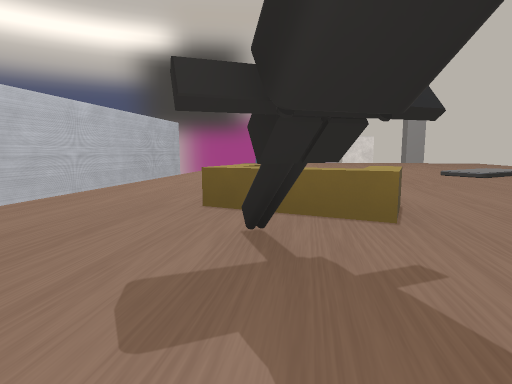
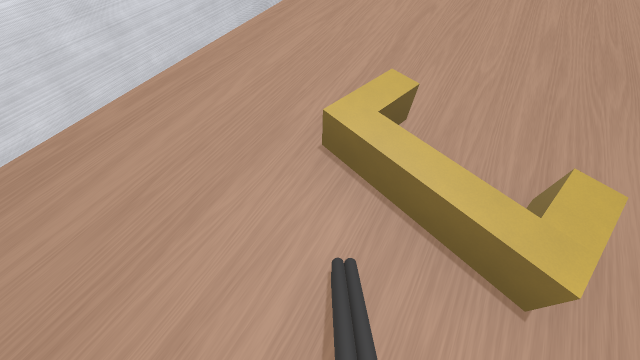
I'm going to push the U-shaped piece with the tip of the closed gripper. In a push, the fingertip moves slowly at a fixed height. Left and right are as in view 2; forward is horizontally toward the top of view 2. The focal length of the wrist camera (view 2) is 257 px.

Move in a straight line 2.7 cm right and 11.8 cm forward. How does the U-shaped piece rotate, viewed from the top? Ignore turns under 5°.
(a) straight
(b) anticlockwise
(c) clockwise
c

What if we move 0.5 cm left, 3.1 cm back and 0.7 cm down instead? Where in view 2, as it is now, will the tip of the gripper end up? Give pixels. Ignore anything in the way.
(333, 349)
